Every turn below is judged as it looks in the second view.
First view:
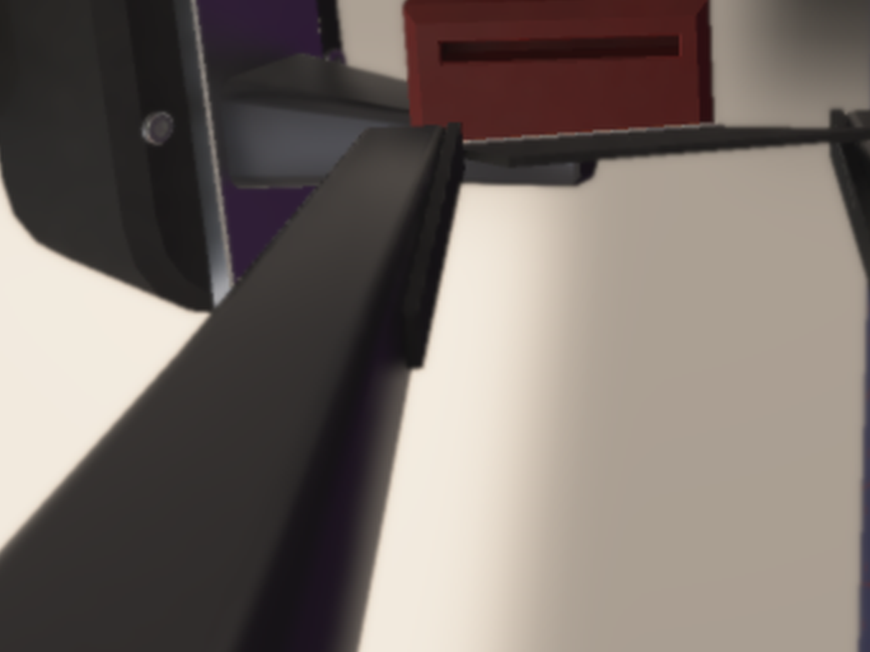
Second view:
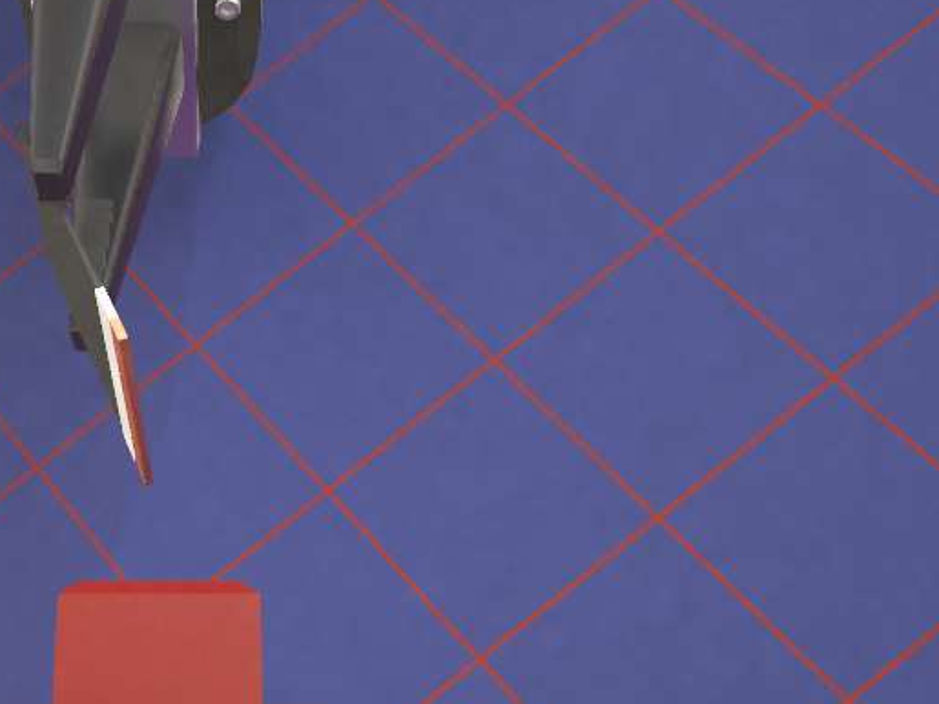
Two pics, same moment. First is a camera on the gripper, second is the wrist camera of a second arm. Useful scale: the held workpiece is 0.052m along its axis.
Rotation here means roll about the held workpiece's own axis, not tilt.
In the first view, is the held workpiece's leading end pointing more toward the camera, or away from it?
Away
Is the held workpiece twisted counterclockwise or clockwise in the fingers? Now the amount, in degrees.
Clockwise, 2°
